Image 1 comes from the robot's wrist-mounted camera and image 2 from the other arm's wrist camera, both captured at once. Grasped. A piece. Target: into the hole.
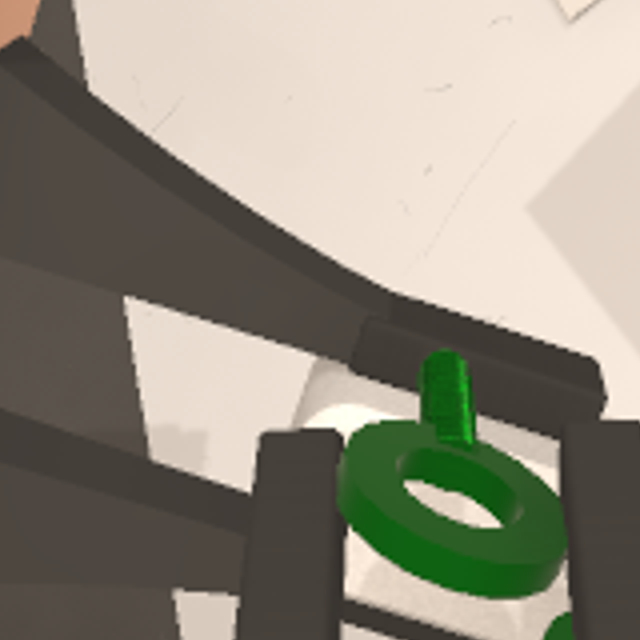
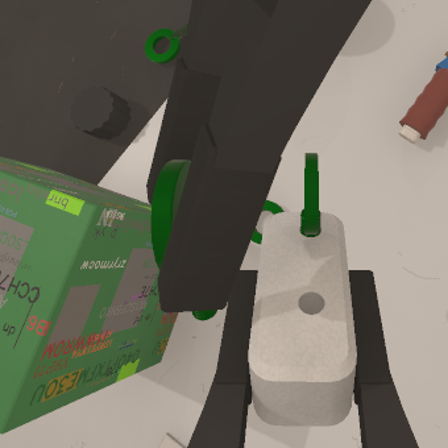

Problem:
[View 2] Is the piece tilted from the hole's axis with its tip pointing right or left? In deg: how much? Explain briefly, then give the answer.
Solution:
Tip at (205, 309)
30 mm back along its center line: (180, 211)
If it were straight, that would be at (187, 211)
The difference has a component of 7.7 px left
At about 5.29 px/mm, that's 7.7 / 5.29 = 1.5 mm
Its back end leans asin(1.5 / 30) = 3° that way, so its tip points right
So: right, 3°
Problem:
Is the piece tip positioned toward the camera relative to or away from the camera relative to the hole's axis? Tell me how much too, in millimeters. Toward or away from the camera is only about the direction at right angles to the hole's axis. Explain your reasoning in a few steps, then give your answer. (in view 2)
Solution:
View 2: tip at (205, 309), hole at (311, 303)
View 1: tip at (444, 373), hole at (417, 550)
Let g be the gap along the axis, d the offset away from view 2's camera, and s the offset to the right in view 2
s ≈ -25.0 mm
In view 2 it looks -2.1 mm out along the axis: 0.6 g + 0.78 d + 0.14 s = -2.1
In view 1 it looks 2.7 mm across the axis (right is positive): 0.99 d - 0.16 s = 2.7
Solving: g = 4.0 mm, d = -1.3 mm
So: toward, 1.3 mm
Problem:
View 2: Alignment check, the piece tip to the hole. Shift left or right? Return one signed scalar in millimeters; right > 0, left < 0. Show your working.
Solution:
Tip at (205, 309), hole at (311, 303)
Gap along the axis ≈ 4.4 mm
Pushed straight in, it lands at (207, 321)
Its miss has a component of 104.9 px left
Scale that way ≈ 4.19 px/mm
Offset = 104.9 / 4.19 = 25.0 mm
So: 25.0
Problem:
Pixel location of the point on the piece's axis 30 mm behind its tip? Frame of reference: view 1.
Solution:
(452, 513)
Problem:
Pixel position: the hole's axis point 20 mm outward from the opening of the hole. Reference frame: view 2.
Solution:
(312, 244)
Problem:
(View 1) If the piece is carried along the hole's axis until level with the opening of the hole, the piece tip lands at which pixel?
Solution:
(444, 356)
